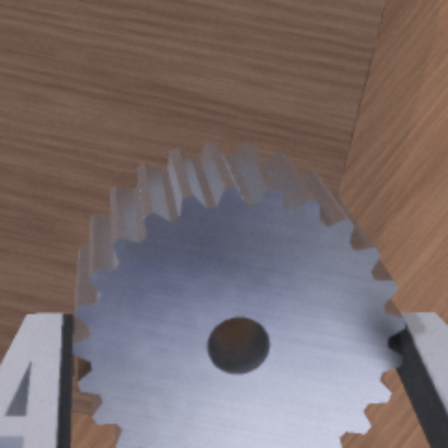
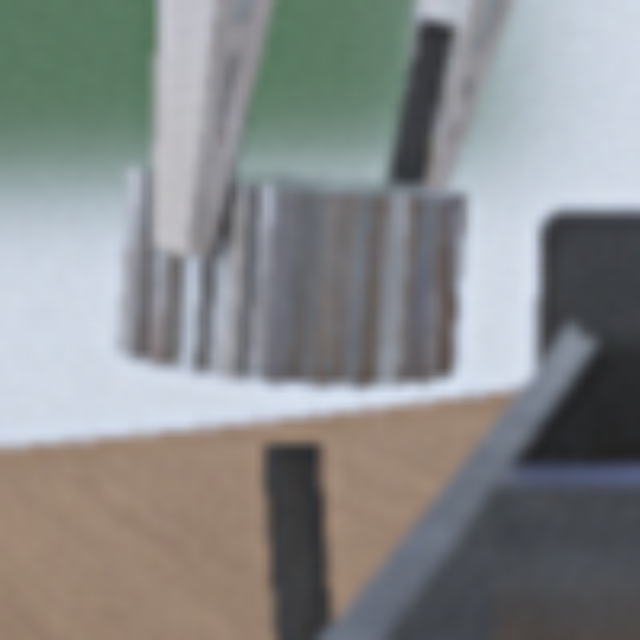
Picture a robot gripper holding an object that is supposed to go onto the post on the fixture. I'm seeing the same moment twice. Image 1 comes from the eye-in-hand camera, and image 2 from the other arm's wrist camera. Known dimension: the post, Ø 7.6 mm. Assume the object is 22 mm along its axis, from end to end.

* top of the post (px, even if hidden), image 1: [216, 261]
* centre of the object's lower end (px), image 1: [218, 280]
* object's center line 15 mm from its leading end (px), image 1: [231, 321]
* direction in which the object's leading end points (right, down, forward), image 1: [0.00, -0.29, 0.96]
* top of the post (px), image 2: [291, 446]
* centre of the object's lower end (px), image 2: [285, 361]
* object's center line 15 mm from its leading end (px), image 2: [294, 241]
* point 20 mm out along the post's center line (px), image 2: [281, 287]
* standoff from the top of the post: 1.1 cm
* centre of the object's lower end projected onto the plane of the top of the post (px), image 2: [291, 446]
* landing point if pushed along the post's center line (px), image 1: [215, 261]

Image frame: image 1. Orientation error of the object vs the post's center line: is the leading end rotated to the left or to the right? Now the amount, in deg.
4° left

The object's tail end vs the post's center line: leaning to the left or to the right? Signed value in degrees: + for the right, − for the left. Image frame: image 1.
+4

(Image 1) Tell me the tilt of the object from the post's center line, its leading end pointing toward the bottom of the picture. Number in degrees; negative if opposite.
-6

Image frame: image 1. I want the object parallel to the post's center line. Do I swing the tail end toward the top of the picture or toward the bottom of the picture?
up

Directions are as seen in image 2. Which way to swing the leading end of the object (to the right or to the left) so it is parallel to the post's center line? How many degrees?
7° right

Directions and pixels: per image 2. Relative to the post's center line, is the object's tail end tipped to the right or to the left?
right
